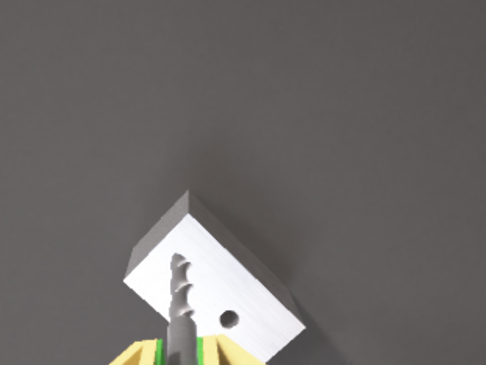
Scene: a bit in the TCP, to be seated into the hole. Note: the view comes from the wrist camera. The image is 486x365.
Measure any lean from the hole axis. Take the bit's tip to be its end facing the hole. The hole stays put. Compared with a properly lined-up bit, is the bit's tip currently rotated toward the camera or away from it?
The tip is rotated 2.6° toward the camera.
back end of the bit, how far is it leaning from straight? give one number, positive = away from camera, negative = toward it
+2.6°
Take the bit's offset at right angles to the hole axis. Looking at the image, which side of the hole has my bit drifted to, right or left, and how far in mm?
Left, 12.7 mm
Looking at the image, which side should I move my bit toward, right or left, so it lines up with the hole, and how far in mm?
Right, 12.7 mm
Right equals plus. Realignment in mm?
12.7 mm
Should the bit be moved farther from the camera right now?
Yes
